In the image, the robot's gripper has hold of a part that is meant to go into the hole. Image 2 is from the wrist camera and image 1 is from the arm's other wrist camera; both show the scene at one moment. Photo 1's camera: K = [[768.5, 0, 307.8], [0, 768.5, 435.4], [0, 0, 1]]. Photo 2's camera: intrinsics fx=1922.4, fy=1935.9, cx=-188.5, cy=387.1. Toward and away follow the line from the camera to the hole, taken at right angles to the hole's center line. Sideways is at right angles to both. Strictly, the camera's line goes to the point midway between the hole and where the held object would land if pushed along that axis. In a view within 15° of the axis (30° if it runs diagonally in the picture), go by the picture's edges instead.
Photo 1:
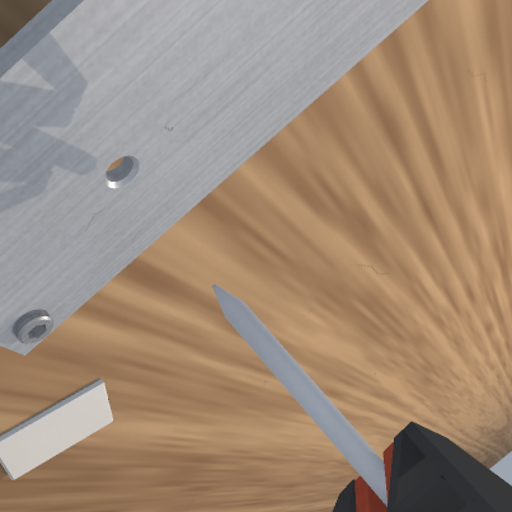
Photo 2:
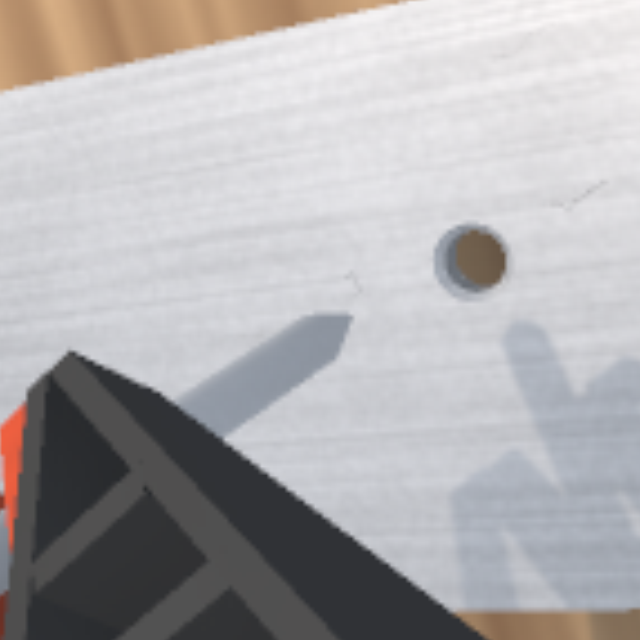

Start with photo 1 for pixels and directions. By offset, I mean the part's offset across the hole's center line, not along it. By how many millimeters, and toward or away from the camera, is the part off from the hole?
0.6 mm away from the camera.
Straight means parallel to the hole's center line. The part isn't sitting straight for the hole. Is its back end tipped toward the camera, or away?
Toward
